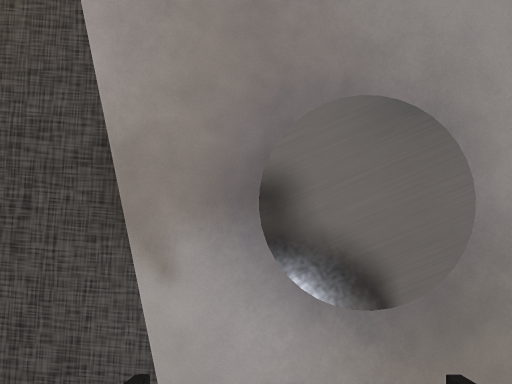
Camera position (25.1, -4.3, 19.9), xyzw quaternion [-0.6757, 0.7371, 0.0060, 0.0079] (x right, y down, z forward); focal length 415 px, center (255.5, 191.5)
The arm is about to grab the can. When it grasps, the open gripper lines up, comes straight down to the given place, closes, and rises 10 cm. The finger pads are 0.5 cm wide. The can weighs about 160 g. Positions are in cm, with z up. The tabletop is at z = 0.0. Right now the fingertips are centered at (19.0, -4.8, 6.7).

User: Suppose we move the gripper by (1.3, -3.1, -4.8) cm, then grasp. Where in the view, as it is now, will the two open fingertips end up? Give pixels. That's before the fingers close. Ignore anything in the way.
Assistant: (248, 294) and (466, 294)

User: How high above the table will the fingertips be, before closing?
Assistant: 1.9 cm

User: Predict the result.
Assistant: It slips out as the fingers close.
